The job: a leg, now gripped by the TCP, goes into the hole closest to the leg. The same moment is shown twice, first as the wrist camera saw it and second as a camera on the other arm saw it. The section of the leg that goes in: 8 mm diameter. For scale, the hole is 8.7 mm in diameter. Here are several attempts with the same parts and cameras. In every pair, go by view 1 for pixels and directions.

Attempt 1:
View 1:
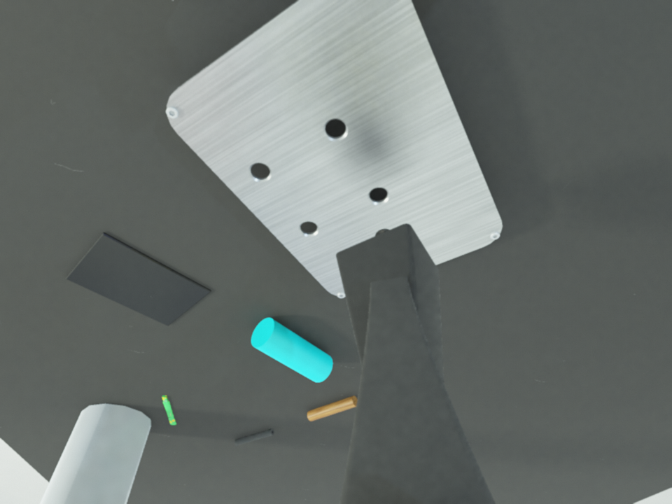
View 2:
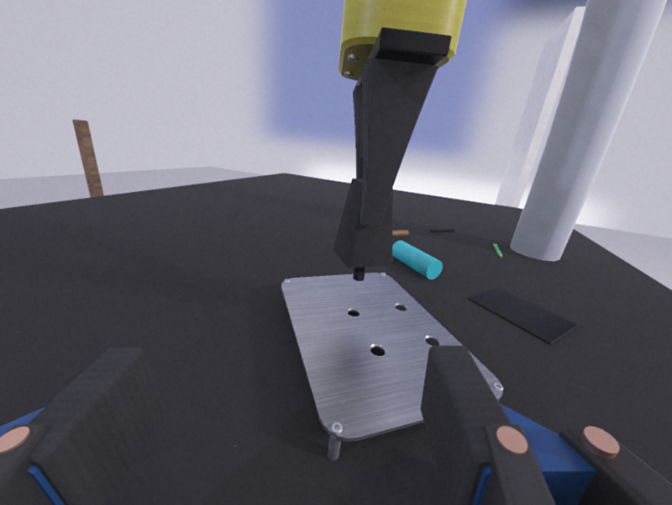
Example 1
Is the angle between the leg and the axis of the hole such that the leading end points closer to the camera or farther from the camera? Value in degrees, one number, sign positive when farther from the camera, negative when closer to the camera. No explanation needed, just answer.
0
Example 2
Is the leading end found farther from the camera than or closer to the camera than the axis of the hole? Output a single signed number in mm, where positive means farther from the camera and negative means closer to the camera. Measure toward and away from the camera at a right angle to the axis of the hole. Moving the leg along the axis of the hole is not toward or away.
0.0

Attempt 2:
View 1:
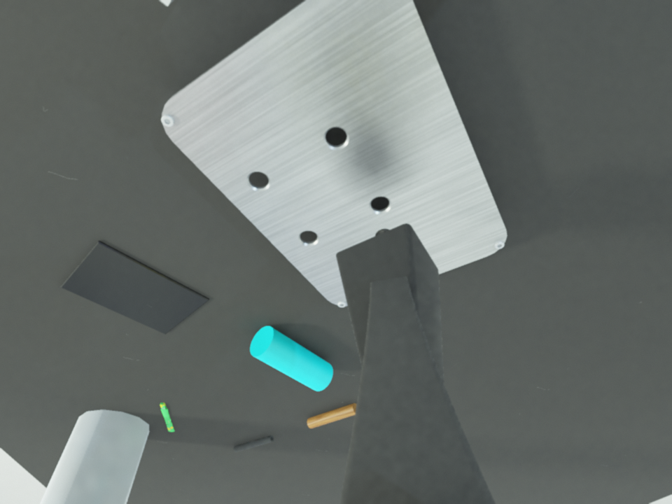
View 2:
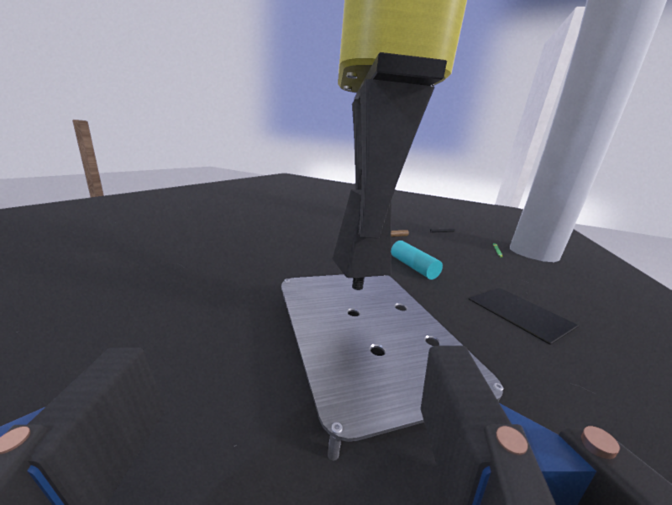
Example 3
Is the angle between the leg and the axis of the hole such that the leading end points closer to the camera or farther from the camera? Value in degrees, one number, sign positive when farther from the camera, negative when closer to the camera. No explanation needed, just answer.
0
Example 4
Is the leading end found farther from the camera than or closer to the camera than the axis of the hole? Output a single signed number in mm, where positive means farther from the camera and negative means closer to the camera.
0.0

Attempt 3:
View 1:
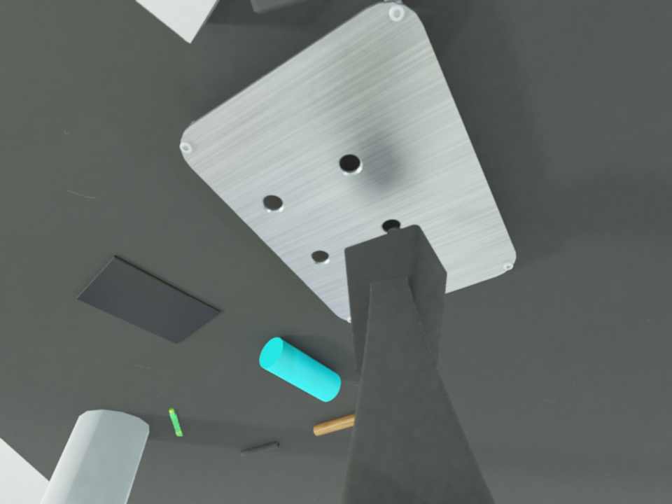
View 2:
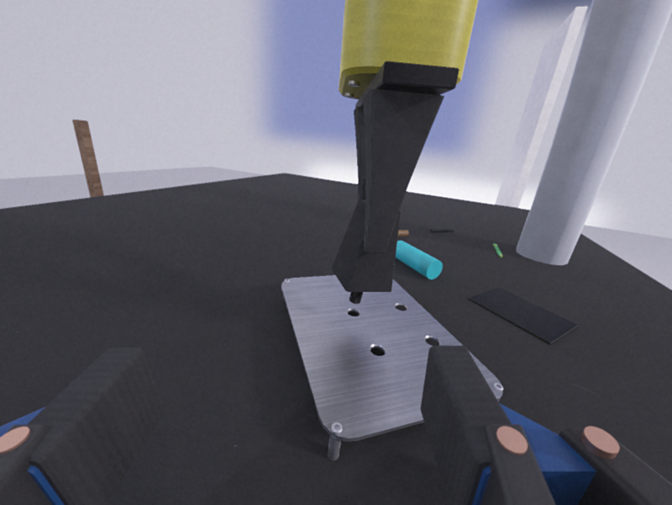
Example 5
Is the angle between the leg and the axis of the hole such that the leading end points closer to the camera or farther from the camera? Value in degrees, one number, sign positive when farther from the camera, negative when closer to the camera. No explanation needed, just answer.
0
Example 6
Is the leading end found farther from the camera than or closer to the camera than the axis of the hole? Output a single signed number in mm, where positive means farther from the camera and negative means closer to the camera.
-10.2
